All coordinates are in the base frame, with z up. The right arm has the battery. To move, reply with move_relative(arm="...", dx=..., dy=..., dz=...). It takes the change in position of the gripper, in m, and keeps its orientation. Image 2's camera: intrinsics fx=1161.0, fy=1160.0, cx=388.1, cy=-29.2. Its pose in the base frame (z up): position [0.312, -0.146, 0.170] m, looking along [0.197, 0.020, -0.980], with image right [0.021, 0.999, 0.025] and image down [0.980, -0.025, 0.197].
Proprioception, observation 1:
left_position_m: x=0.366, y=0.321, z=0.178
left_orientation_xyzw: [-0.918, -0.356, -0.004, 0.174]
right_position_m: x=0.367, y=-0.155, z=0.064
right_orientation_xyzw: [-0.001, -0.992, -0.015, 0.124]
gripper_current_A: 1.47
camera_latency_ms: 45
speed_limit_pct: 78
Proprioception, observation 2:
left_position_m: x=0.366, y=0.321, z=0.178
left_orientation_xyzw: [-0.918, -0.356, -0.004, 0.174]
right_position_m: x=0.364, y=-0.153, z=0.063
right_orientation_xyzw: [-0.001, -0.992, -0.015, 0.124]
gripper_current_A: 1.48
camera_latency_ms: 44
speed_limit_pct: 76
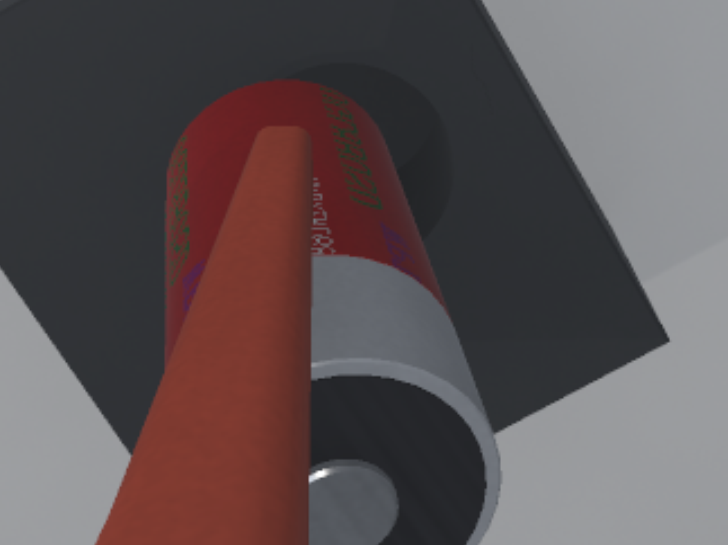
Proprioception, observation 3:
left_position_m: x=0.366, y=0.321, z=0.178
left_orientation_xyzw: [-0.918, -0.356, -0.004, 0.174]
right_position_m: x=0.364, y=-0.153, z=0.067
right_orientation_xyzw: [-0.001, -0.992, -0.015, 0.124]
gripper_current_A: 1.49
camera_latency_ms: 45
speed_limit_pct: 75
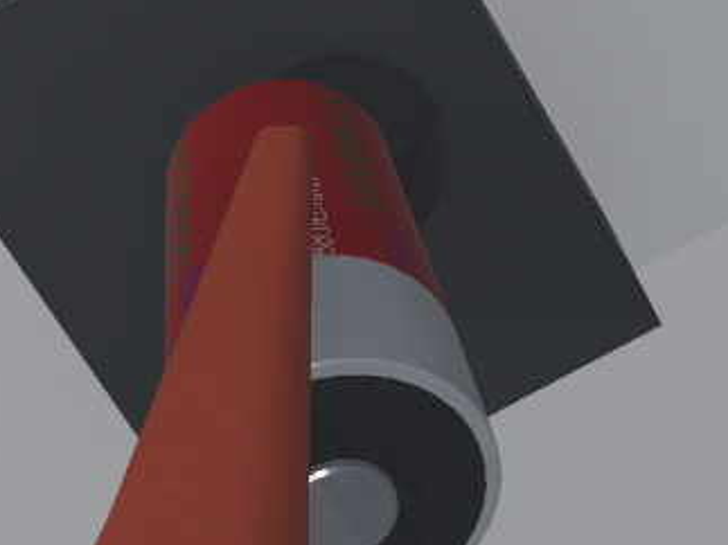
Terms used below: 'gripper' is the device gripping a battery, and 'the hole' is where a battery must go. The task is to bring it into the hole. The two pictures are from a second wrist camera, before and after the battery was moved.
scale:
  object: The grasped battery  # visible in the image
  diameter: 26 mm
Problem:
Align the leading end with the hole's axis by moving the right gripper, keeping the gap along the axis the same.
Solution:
move_relative(arm="right", dx=0.000, dy=0.007, dz=0.000)
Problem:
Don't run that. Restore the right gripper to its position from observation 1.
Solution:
move_relative(arm="right", dx=0.003, dy=-0.002, dz=-0.003)
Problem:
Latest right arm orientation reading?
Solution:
[-0.001, -0.992, -0.015, 0.124]
